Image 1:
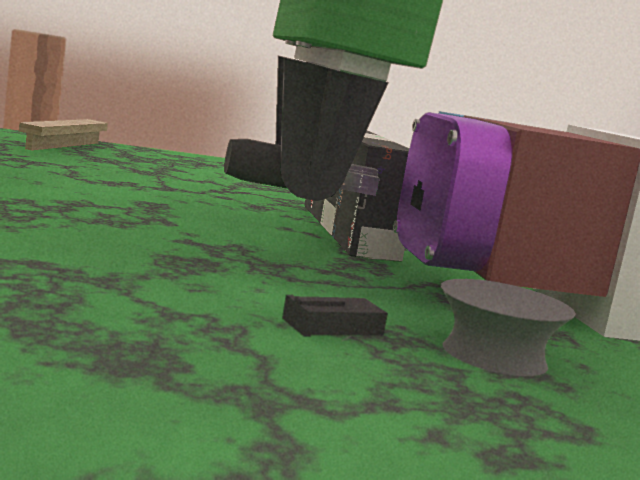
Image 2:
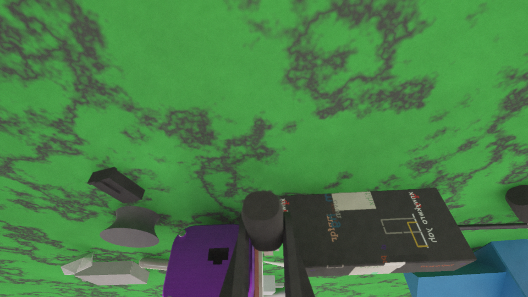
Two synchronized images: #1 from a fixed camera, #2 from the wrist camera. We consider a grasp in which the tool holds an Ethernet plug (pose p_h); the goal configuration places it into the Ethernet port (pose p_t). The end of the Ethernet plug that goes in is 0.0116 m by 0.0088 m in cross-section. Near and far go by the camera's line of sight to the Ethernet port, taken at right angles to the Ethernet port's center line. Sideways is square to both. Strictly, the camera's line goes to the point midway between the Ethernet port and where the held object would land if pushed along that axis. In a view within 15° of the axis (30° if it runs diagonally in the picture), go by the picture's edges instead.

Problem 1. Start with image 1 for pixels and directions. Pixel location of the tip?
(373, 184)
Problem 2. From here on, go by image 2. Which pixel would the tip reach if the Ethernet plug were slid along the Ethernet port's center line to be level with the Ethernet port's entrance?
(269, 249)
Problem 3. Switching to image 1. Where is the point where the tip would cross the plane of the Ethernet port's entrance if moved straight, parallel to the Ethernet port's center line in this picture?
(393, 186)
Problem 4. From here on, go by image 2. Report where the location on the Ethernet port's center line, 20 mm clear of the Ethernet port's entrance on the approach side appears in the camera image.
(211, 242)
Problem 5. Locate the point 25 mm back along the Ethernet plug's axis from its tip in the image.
(265, 230)
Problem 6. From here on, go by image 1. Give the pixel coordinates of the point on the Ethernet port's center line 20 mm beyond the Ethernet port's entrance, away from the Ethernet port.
(359, 189)
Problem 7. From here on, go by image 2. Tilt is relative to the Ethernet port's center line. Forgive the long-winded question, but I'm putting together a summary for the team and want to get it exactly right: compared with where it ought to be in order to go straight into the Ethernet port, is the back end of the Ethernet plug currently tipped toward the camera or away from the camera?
Toward
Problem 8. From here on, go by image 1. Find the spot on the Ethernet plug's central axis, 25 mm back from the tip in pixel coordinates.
(308, 171)
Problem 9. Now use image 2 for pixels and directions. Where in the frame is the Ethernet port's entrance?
(218, 254)
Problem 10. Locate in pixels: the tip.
(268, 245)
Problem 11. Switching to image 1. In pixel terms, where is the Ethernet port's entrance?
(417, 197)
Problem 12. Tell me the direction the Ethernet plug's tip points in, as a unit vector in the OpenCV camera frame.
[0.96, 0.16, 0.25]
